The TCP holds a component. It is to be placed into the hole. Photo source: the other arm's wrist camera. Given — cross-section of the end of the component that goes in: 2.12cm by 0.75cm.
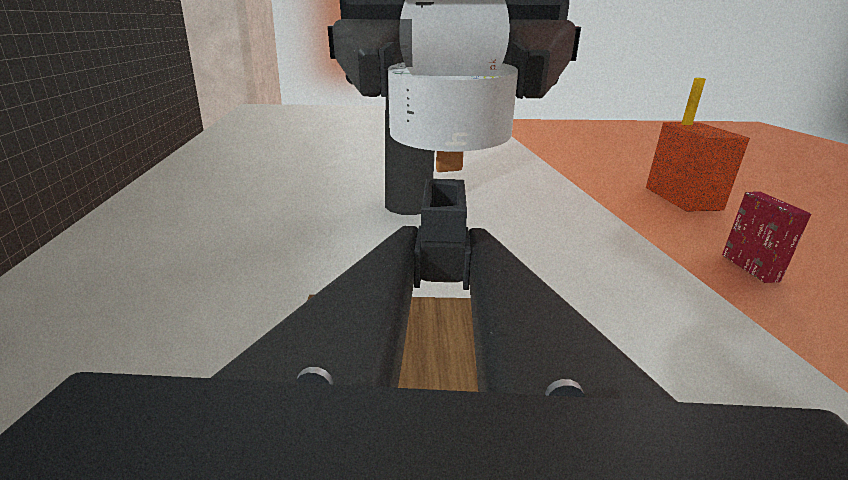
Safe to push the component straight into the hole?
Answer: No. Swing the component's back end 3° away from the camera, pivoting on its leading end. Move the component 0.0011 m left and 0.0051 m towards the camera. Then guide it straight in.
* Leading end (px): (449, 160)
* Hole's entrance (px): (444, 192)
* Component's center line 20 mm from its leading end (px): (451, 91)
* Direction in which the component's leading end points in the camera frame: [0.00, 0.88, 0.48]
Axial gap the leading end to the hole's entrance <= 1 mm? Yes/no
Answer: No
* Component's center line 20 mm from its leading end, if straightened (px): (452, 90)
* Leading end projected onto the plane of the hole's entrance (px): (448, 186)
